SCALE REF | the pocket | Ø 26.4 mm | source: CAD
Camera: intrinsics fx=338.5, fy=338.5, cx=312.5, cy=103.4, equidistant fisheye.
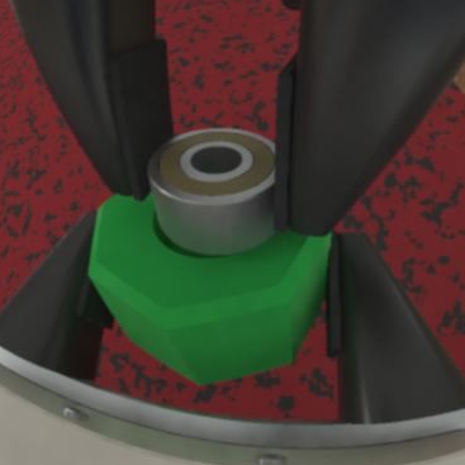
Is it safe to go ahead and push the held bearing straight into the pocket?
No. Swing the held bearing's tail end 3° left, pivoting on its leading end. Shift the held bearing 1.8 mm left and 2.6 mm farther from the camera. Then push it straight in.
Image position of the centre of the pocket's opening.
(212, 213)
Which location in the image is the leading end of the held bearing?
(220, 207)
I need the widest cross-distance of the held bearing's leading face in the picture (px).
126
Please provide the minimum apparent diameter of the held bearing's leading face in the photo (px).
82
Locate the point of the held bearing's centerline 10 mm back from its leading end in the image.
(216, 166)
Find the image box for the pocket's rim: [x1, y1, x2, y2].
[152, 178, 274, 258]
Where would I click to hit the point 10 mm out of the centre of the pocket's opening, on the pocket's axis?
(205, 174)
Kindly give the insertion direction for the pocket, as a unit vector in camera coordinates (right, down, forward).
[-0.02, 0.93, 0.37]
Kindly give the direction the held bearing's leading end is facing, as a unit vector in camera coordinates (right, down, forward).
[-0.08, 0.92, 0.38]
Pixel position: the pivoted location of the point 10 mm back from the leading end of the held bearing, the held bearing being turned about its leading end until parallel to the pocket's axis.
(214, 166)
